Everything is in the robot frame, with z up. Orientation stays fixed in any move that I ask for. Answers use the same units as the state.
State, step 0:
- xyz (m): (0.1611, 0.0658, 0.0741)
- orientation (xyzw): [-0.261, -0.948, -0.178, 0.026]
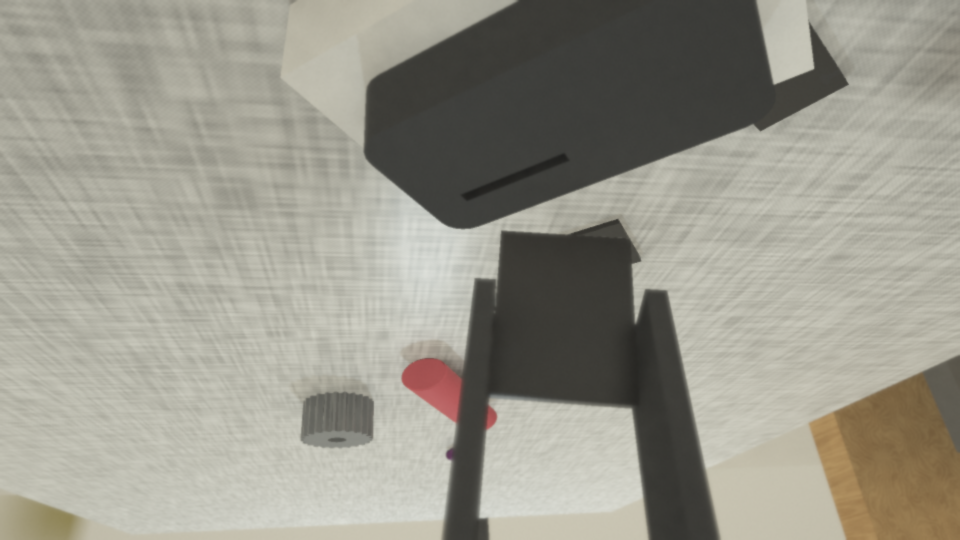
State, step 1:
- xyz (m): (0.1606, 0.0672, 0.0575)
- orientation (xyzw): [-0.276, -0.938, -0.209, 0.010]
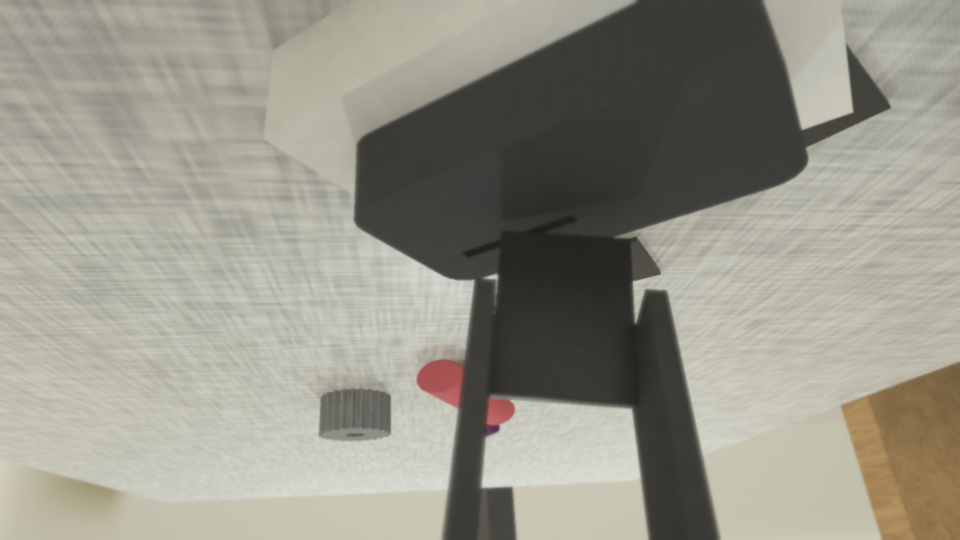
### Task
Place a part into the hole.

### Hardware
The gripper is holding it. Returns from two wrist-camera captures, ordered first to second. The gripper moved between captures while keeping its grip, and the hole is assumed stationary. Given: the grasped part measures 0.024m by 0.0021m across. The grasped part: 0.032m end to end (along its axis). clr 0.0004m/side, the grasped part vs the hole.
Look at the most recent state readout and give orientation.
[-0.276, -0.938, -0.209, 0.010]
